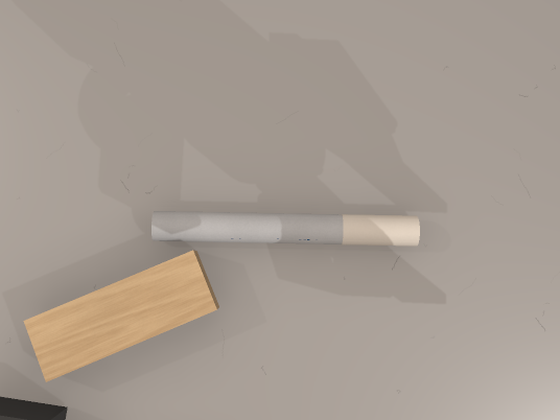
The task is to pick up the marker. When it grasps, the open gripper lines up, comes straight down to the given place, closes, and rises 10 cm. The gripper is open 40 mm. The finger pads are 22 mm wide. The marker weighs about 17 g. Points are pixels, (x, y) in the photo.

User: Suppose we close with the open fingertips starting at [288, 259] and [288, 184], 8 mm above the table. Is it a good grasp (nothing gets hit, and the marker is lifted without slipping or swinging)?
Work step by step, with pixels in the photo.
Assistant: Way in: clear.
The fingers overlap it by 8 mm from their tips.
Width at the pads: 16 mm
Once gripped, the pads press on it about 5° from head-on.
Weight: about 17 g
Center of mass: [285, 228], 1 mm horizontally from the middle of where it's gripped
The pads can hold that.
Answer: Yes
